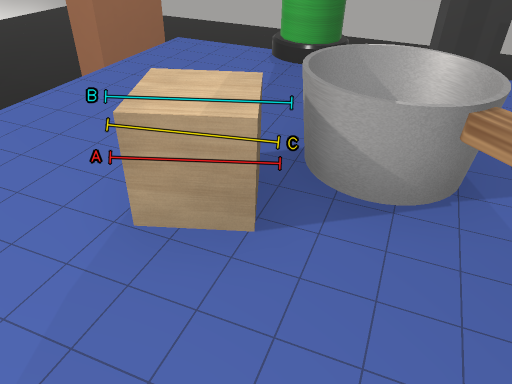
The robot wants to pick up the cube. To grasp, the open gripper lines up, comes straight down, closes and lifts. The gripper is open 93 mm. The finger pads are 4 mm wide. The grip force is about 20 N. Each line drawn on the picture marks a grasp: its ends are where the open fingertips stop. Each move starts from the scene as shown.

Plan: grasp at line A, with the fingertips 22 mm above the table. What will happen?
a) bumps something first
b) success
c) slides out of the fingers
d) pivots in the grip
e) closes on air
b

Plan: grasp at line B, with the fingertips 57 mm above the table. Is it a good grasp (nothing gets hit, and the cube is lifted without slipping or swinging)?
Yes
